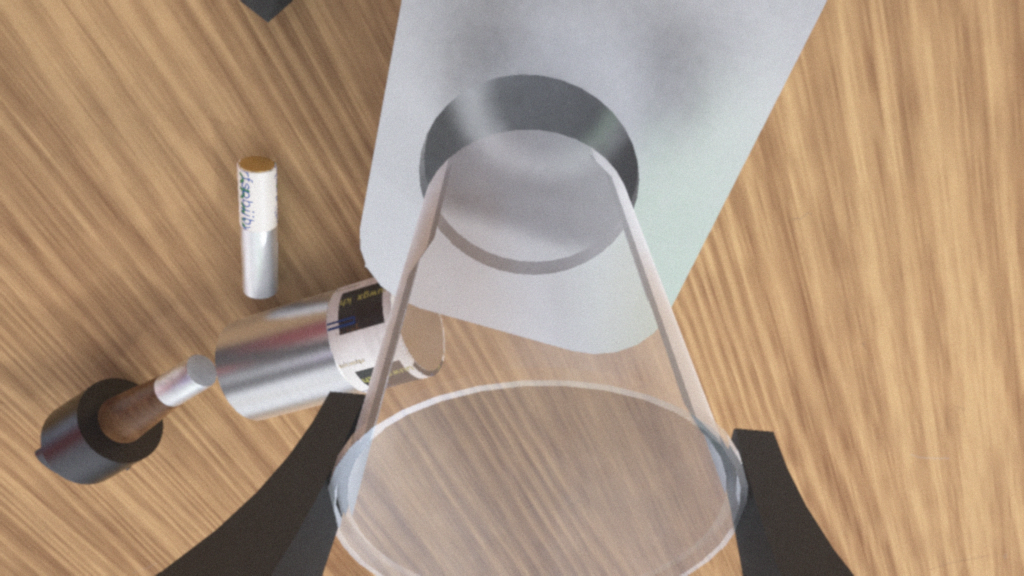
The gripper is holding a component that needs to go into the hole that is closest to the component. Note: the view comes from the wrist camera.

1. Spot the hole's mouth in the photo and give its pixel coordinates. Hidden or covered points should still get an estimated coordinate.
[527, 183]
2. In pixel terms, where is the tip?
[525, 221]
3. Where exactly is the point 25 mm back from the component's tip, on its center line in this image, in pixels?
[528, 298]
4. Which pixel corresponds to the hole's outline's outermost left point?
[419, 164]
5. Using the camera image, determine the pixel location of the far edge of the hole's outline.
[512, 272]
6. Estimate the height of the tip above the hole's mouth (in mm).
11.9
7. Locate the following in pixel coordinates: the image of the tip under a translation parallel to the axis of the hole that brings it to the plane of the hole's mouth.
[530, 196]
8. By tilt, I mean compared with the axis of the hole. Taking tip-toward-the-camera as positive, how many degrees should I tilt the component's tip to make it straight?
-6 degrees
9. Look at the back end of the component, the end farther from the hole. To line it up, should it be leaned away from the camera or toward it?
Toward it
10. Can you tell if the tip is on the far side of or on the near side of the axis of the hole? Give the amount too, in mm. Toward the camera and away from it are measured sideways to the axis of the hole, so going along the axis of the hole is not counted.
3.3 mm to the far side
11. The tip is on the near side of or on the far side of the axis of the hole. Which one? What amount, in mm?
3.3 mm to the far side
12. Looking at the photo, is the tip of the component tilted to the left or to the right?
To the left.
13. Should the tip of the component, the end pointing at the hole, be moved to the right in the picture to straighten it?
Yes
